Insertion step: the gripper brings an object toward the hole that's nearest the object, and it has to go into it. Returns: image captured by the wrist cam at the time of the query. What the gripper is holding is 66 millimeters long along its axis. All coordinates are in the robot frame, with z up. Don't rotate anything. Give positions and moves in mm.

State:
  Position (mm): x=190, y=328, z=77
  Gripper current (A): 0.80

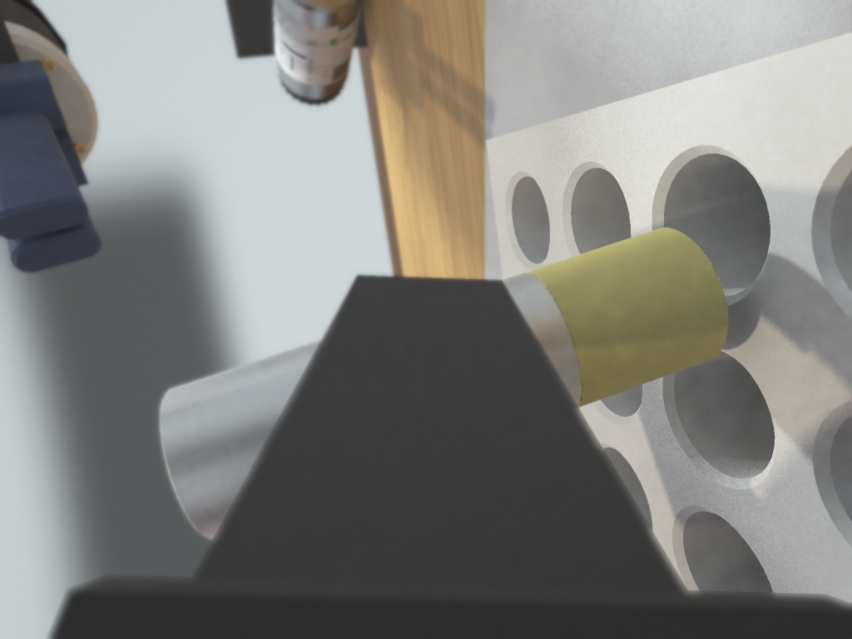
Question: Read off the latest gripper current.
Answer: 0.80 A
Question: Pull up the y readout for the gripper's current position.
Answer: 328 mm
